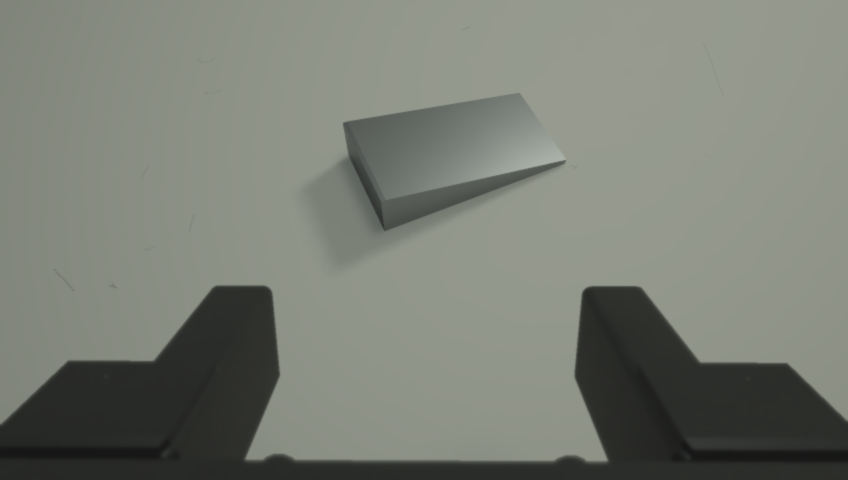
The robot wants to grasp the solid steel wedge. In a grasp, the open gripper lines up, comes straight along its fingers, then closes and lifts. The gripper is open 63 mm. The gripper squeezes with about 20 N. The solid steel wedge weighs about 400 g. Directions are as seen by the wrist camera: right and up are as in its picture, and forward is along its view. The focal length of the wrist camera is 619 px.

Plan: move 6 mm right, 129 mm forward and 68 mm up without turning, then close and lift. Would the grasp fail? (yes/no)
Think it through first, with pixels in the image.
Open fingertips: (363, 124) and (513, 124)
Their height above the table: 25 mm
Way in: a finger hits the solid steel wedge at (358, 155).
Answer: yes
